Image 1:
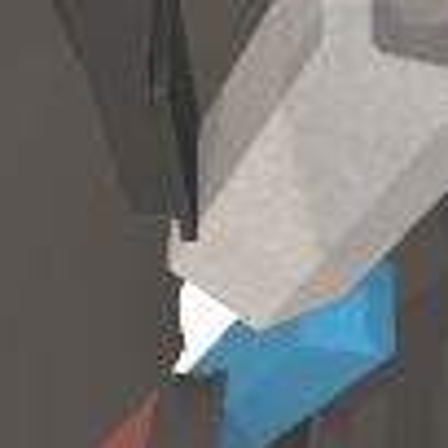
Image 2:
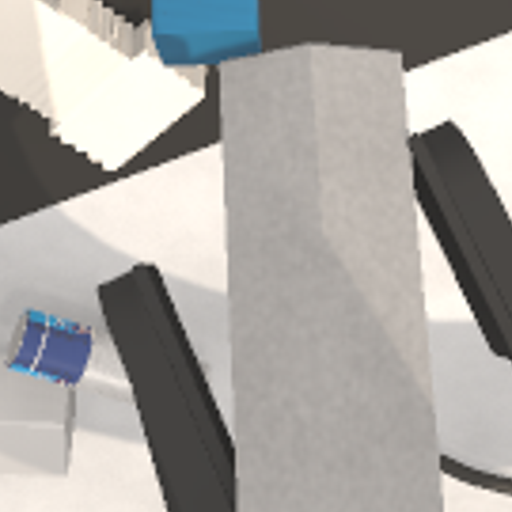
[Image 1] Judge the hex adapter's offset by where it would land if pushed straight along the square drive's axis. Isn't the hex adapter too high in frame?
Yes
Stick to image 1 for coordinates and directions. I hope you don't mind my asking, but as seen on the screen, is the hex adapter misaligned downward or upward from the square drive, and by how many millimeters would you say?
Upward, 4.9 mm
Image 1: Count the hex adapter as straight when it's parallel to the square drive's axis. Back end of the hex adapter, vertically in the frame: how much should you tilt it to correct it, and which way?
3°, down
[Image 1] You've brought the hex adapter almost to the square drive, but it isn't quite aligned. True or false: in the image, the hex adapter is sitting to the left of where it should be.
True
